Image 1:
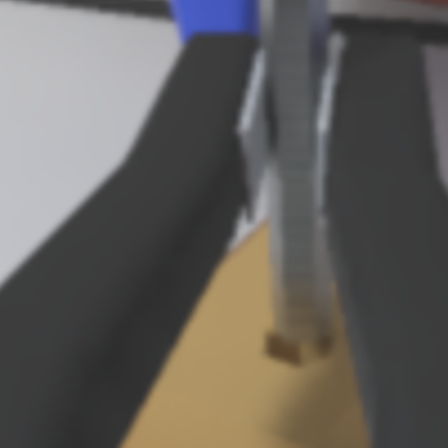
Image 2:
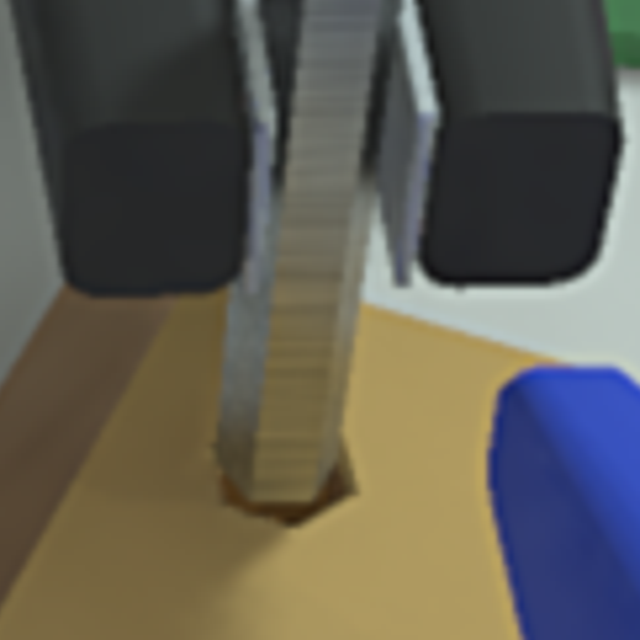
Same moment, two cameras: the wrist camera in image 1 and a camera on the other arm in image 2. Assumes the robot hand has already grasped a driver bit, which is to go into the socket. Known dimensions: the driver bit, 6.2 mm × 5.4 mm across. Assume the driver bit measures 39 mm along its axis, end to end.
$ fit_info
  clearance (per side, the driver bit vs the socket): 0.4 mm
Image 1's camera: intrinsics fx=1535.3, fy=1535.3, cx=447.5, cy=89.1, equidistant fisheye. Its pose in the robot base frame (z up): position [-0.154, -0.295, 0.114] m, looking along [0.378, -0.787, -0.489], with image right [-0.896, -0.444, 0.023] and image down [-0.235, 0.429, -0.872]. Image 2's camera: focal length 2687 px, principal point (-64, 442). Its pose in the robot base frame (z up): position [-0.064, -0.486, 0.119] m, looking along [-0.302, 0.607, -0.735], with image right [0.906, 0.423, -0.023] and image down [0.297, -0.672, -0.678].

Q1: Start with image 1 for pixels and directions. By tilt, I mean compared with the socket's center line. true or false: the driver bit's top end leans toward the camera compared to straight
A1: false
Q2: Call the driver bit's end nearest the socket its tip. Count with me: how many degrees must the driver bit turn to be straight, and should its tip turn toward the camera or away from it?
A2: 2 degrees, away from the camera.
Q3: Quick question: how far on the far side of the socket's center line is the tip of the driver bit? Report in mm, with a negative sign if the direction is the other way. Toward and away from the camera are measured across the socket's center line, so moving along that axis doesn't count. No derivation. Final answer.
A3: 1
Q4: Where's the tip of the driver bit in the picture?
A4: (303, 329)
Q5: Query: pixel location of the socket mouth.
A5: (298, 342)
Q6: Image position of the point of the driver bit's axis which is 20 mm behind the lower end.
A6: (298, 155)
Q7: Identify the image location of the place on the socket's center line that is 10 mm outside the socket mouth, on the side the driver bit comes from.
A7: (295, 261)
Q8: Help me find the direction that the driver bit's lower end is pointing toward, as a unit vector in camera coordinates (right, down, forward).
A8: [-0.02, 0.89, 0.45]
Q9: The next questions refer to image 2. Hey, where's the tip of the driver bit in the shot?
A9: (275, 463)
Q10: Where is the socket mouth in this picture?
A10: (282, 469)
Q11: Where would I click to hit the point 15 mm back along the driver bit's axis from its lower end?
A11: (300, 253)
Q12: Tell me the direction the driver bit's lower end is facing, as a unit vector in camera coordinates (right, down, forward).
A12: [0.02, 0.65, 0.76]
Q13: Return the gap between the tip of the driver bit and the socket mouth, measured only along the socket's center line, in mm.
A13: 1
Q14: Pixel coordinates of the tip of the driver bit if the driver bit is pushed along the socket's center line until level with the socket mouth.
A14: (274, 479)
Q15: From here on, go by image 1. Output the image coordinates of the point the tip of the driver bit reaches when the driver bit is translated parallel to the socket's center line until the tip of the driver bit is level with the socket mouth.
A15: (304, 338)
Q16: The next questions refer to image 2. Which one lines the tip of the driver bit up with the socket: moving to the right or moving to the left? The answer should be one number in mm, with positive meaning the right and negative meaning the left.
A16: 0
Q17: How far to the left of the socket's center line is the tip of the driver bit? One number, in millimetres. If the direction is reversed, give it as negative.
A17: 0
